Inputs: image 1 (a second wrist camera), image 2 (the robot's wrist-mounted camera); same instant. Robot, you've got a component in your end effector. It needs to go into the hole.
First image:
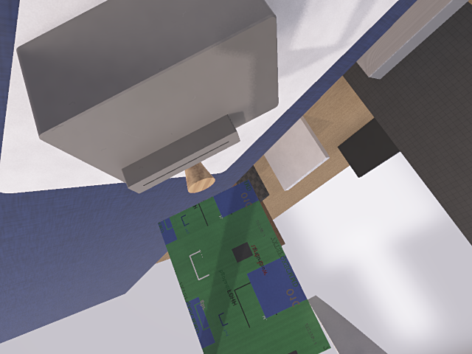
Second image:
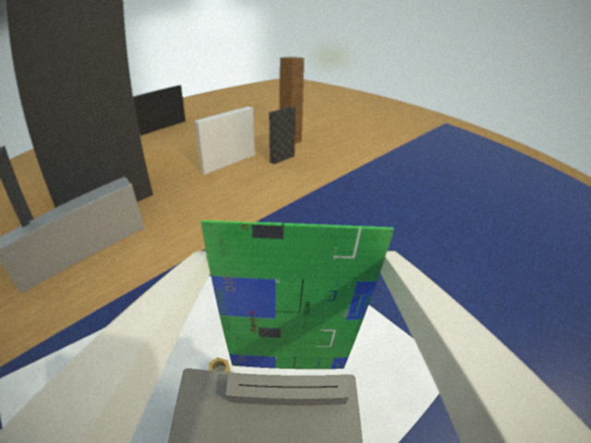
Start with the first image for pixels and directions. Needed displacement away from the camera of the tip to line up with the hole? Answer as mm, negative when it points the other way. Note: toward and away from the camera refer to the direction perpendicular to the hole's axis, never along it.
0
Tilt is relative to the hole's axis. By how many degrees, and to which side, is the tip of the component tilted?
2° to the right
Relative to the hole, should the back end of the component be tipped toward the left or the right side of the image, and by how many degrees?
Toward the right side, 2 degrees
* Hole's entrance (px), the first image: [186, 163]
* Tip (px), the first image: [203, 201]
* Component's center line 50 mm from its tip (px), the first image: [241, 293]
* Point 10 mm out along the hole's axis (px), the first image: [192, 178]
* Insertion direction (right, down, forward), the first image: [-0.43, -0.84, 0.32]
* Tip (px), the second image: [288, 368]
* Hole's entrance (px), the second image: [288, 387]
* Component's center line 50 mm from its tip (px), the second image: [292, 306]
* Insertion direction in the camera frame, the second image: [-0.02, 0.81, 0.59]
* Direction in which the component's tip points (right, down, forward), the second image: [-0.05, 0.81, 0.59]
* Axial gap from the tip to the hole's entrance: 24 mm
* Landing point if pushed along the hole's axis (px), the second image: [288, 387]
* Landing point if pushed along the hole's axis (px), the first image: [186, 163]
